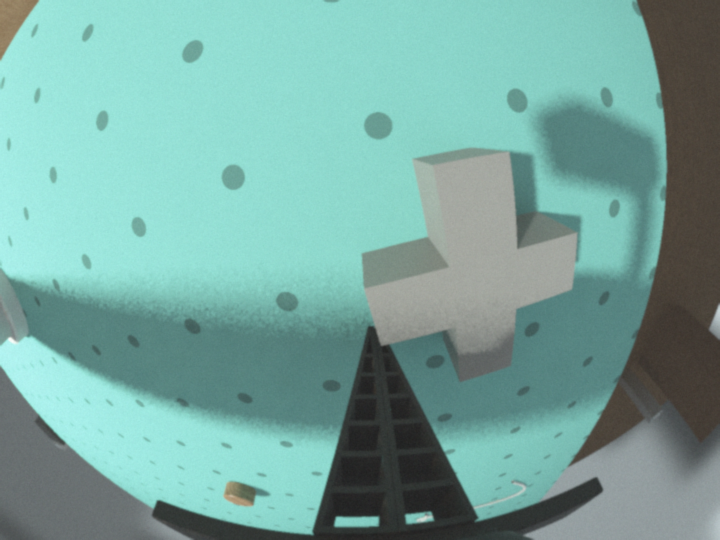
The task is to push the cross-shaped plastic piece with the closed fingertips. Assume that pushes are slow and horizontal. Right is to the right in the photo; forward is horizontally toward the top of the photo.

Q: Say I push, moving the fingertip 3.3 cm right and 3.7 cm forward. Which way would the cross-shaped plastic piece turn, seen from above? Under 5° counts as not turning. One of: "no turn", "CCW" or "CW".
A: CW

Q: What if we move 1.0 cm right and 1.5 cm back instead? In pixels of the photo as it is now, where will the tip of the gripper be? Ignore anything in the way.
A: (391, 359)
